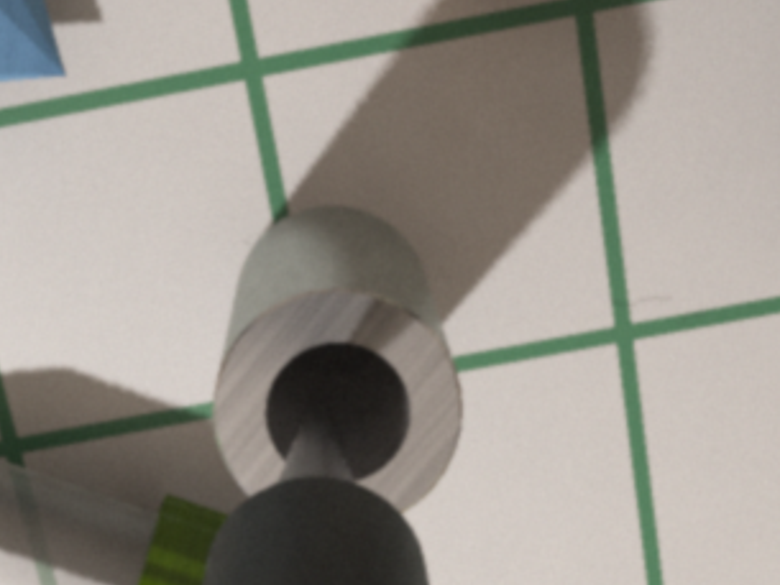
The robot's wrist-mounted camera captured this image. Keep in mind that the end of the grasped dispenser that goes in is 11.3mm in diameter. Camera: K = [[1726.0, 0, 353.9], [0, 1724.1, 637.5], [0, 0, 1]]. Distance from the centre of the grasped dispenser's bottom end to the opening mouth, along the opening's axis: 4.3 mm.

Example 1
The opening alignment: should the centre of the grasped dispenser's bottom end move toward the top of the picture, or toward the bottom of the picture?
Down

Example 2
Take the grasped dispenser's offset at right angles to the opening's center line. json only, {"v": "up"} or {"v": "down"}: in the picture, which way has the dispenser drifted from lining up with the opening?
{"v": "up"}

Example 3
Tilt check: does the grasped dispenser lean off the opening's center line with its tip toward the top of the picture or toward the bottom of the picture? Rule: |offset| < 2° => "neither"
neither
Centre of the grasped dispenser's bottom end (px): (315, 414)
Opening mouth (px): (338, 413)
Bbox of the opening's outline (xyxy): [265, 341, 410, 483]
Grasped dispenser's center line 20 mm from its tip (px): (315, 469)
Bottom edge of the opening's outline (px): (338, 483)
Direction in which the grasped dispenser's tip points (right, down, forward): [-0.02, -0.38, 0.92]
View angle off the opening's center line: 15°
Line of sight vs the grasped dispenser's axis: 15°
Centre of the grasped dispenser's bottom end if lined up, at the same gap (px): (338, 424)
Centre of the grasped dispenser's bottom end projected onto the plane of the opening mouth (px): (315, 404)
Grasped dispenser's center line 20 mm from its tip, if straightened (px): (315, 469)
